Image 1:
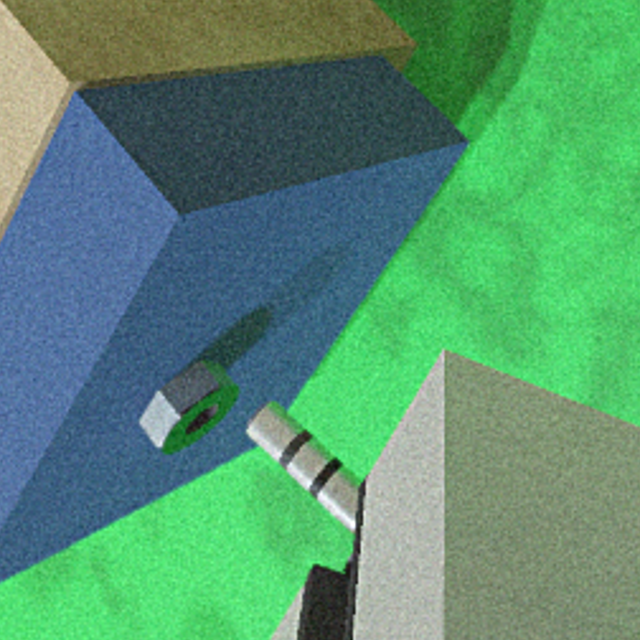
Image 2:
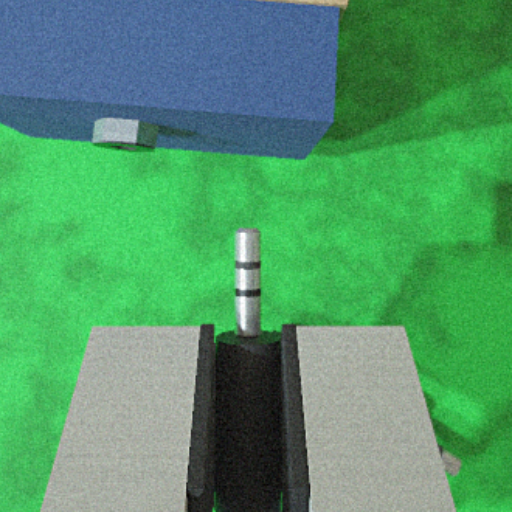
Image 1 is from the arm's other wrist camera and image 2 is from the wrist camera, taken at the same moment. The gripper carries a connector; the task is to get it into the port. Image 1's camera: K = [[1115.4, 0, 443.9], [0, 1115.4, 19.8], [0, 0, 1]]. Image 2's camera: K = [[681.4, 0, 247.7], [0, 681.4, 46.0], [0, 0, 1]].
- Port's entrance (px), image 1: (201, 419)
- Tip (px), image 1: (258, 413)
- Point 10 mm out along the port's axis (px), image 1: (257, 492)
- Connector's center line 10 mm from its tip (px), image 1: (343, 493)
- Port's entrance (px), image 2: (123, 147)
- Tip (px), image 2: (248, 227)
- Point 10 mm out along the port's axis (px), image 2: (115, 211)
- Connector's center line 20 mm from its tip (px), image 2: (248, 385)
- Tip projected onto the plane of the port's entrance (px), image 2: (254, 147)
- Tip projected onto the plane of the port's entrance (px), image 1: (184, 321)

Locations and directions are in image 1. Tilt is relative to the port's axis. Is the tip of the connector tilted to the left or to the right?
The tip is tilted to the left.

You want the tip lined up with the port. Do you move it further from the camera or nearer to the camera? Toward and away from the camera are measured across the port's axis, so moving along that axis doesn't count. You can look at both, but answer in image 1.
Further

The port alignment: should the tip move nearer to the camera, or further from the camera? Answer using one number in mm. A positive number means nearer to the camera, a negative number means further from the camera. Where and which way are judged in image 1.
-24.8
